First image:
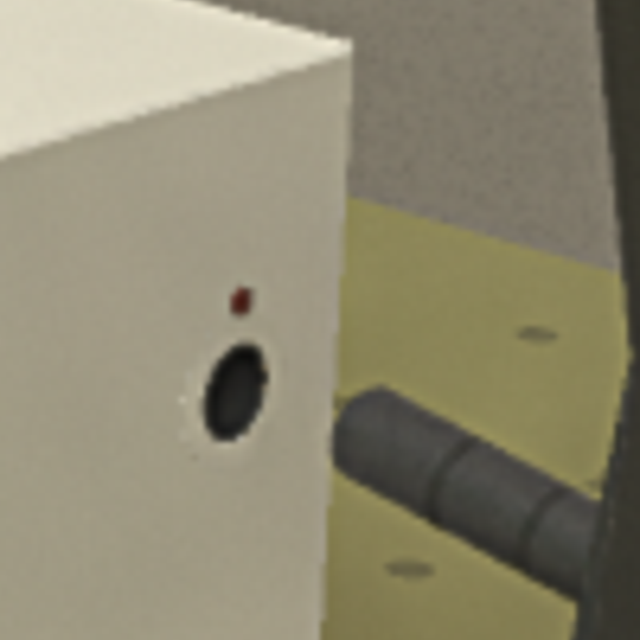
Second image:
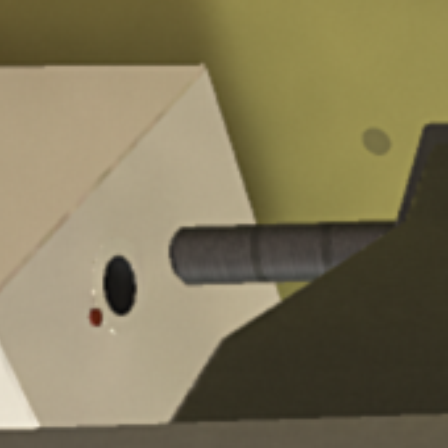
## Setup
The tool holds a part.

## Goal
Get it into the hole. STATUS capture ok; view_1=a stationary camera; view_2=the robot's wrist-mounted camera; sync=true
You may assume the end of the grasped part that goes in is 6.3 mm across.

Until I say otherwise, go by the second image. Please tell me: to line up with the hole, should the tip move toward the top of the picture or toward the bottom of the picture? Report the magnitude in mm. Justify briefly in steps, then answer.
Tip at [176, 256], hole at [119, 285]
Gap along the axis ≈ 7.3 mm
Pushed straight in, it lands at [114, 255]
Its miss has a component of 30.0 px toward the top of the picture
Scale that way ≈ 9.25 px/mm
Offset = 30.0 / 9.25 = 3.2 mm
=> Down, 3.2 mm
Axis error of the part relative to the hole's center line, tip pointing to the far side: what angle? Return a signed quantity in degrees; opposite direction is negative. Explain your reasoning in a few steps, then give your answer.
If it were straight, the part would be seen about 61° from end-on
It's seen about 70° from end-on
Its rear end leans 70 - 61 = 9° to the far side, so its tip points to the near side
=> -9
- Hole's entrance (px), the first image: [234, 392]
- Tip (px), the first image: [353, 425]
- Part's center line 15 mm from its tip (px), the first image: [530, 521]
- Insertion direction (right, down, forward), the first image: [-0.78, -0.19, 0.60]
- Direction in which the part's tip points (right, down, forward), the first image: [-0.73, -0.35, 0.59]
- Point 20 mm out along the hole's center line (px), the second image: [291, 288]
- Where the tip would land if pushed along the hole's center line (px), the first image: [265, 396]
